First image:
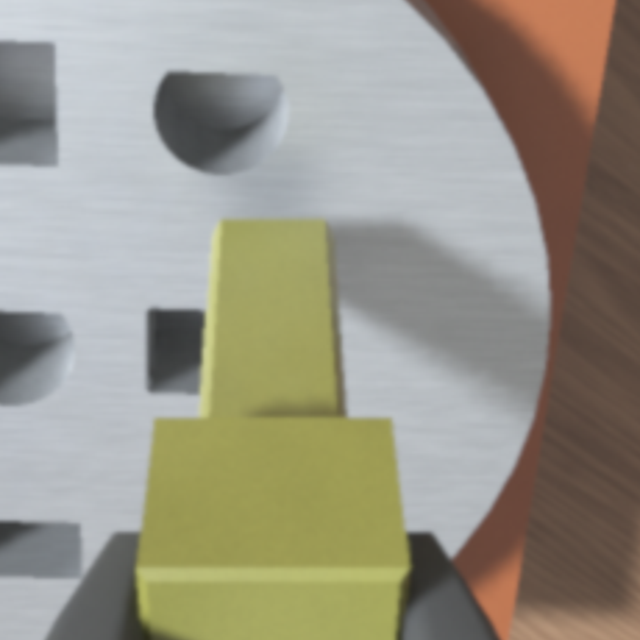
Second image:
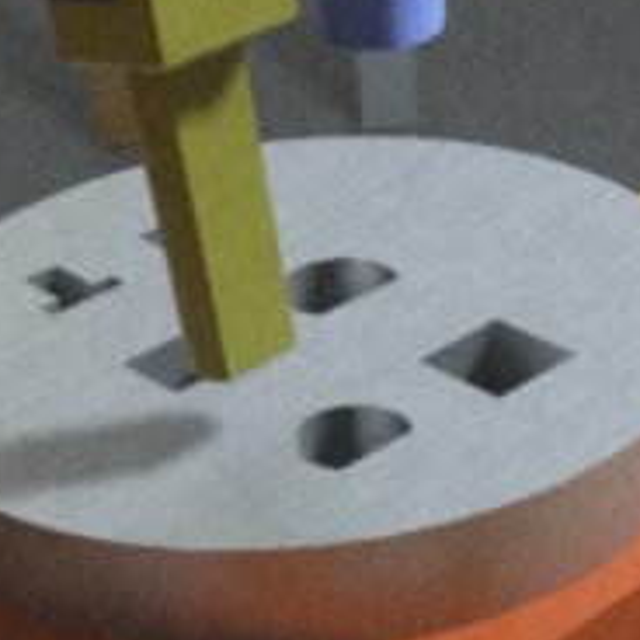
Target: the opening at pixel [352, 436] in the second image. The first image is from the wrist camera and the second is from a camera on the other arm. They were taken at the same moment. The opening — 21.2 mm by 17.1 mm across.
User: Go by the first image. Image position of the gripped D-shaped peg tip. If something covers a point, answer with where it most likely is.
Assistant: (273, 246)

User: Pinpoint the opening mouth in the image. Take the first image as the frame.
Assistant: (220, 112)

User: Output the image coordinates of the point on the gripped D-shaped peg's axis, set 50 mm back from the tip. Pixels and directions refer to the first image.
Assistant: (273, 485)

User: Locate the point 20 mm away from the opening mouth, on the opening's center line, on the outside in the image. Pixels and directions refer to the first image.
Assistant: (217, 160)

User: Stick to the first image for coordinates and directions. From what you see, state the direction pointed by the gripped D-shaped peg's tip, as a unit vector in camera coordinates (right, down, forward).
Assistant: [0.00, -0.56, 0.83]

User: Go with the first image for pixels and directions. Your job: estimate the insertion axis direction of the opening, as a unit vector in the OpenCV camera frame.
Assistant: [-0.01, -0.42, 0.91]

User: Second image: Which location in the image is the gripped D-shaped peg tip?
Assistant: (244, 359)

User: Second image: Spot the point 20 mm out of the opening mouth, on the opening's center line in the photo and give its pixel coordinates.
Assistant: (345, 330)

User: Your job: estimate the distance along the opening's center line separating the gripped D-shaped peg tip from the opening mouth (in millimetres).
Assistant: 12.4 mm

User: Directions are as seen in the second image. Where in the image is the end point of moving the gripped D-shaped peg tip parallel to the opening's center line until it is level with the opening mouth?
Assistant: (251, 422)

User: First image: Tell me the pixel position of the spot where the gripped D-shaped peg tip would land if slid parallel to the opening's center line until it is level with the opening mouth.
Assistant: (272, 212)

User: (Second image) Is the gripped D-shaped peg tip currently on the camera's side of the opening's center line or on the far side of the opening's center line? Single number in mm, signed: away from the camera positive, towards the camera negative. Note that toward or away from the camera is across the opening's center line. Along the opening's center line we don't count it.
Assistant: 7.7

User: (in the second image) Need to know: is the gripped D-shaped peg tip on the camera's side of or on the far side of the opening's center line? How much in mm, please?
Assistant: Far side, 7.7 mm

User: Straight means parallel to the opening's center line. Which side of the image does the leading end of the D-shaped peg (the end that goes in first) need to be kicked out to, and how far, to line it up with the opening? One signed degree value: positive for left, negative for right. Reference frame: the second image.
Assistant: 5°

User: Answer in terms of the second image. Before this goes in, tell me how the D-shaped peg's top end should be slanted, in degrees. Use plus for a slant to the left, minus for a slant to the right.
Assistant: -5°

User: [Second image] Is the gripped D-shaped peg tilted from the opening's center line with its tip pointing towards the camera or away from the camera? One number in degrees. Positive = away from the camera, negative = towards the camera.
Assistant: -7

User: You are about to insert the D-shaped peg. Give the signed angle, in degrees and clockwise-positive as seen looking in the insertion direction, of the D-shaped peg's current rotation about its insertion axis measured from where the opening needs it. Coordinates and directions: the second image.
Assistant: -3°

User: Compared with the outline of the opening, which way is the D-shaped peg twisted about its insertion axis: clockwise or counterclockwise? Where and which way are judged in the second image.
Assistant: It's twisted counterclockwise.

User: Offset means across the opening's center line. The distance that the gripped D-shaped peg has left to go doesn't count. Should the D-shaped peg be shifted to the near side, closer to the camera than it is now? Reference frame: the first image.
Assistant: Yes

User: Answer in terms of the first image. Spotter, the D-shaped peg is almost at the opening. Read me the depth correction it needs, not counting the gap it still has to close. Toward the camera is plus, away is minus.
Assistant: +17.0 mm
